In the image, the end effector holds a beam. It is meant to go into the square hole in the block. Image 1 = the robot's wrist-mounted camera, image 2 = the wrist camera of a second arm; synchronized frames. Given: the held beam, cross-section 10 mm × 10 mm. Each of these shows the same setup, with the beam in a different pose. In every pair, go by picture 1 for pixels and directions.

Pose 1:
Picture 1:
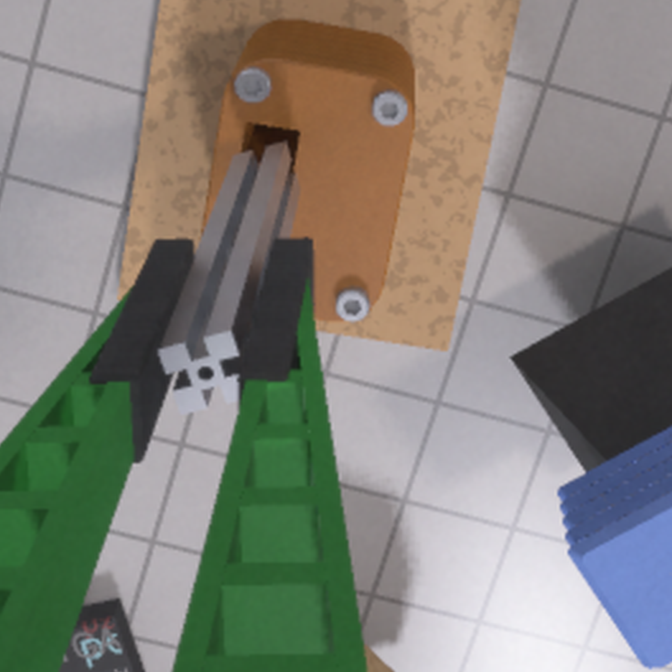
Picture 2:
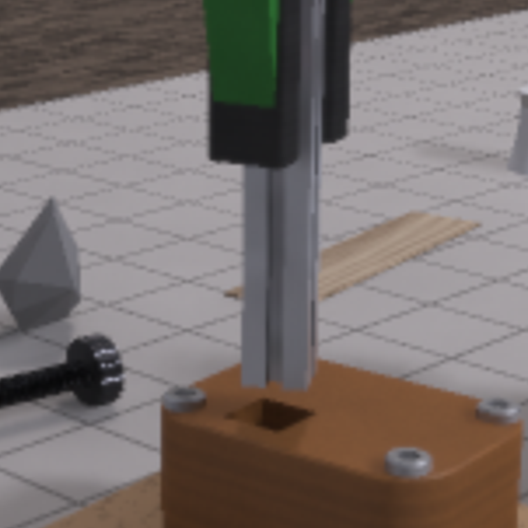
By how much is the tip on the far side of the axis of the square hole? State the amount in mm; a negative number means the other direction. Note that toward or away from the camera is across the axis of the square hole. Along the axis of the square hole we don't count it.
1.0

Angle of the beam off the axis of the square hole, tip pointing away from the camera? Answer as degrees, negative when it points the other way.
0
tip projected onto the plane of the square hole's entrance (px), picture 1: [272, 158]

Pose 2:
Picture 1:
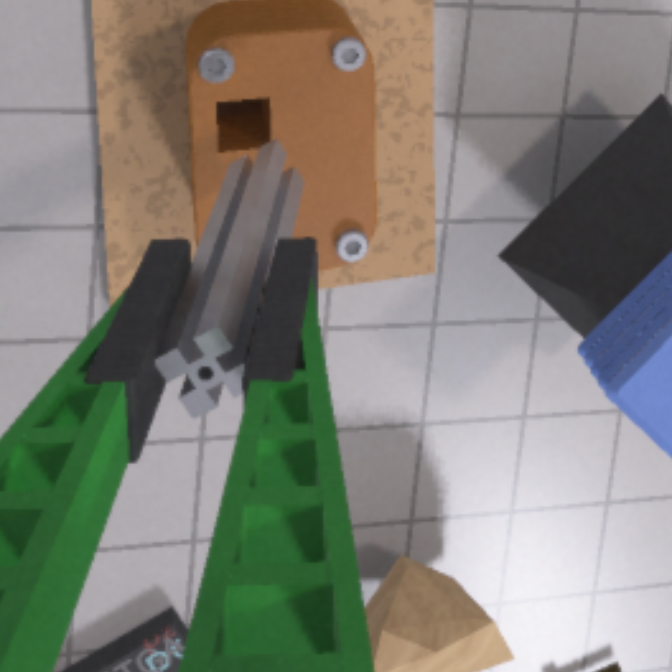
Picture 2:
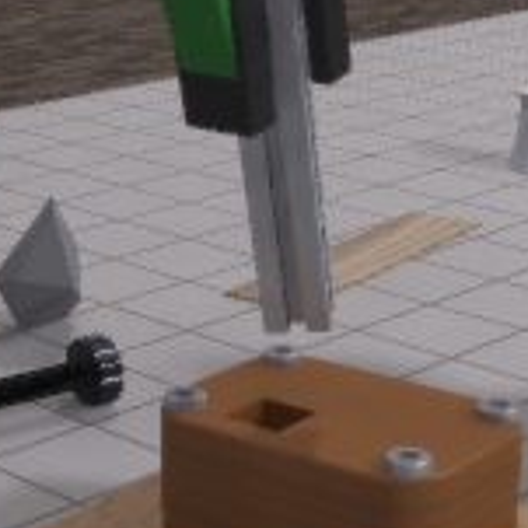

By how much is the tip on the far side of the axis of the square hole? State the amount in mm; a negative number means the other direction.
3.8
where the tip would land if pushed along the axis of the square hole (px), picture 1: [259, 139]

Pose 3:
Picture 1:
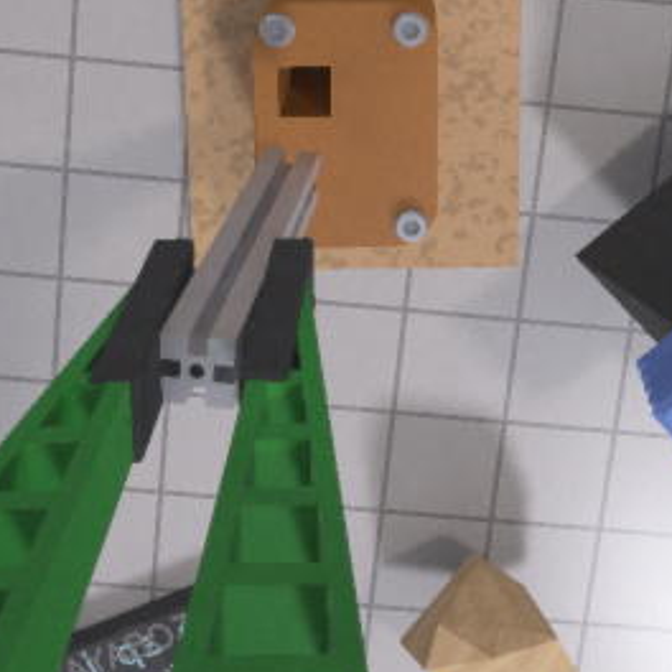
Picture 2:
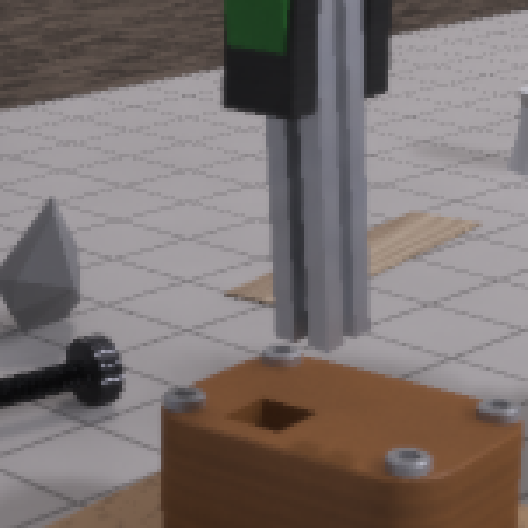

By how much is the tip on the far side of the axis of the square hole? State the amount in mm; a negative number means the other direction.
10.1

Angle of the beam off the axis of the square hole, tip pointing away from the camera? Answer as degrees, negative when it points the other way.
-2
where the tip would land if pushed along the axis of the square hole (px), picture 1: [300, 140]
